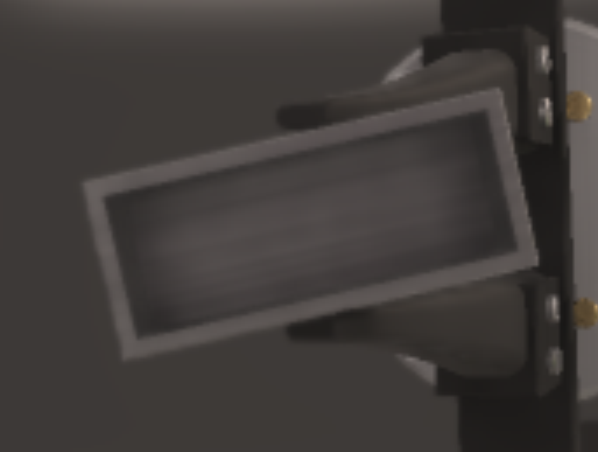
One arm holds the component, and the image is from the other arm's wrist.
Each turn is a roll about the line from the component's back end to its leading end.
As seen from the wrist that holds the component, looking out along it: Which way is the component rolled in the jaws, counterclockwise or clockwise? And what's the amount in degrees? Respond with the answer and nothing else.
clockwise, 10 degrees
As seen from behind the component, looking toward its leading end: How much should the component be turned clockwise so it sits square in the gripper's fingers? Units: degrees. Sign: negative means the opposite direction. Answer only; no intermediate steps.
-10
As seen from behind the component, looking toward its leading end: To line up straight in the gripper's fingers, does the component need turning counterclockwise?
yes
